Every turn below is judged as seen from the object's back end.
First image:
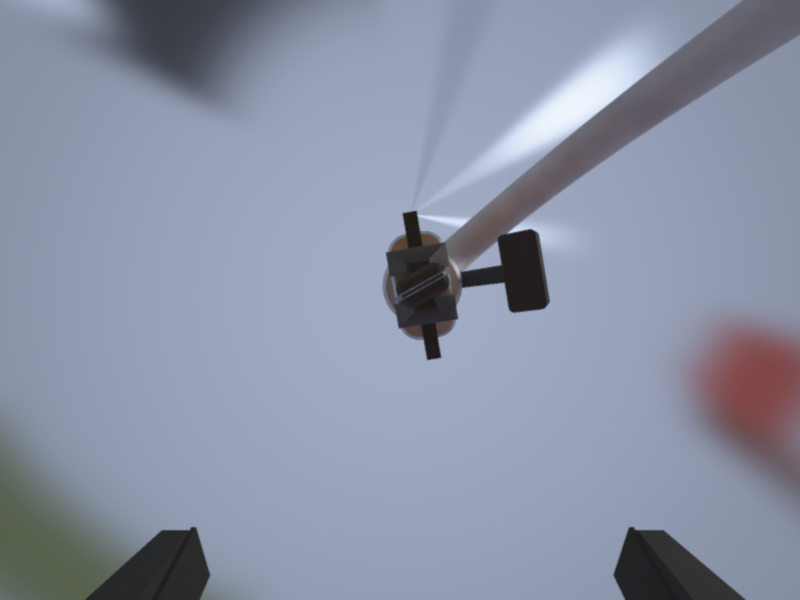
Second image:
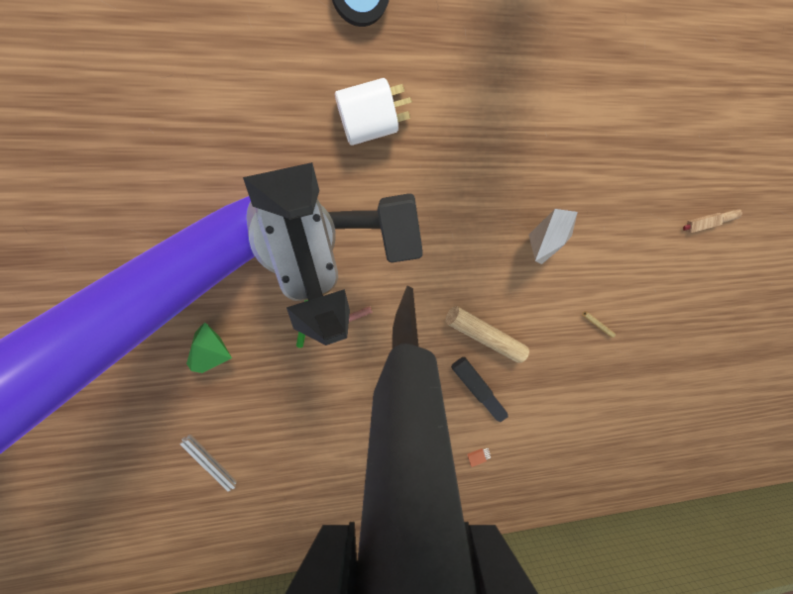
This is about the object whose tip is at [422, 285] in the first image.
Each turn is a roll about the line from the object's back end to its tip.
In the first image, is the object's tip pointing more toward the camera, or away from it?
Toward

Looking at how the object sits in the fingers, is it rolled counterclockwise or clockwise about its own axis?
Clockwise
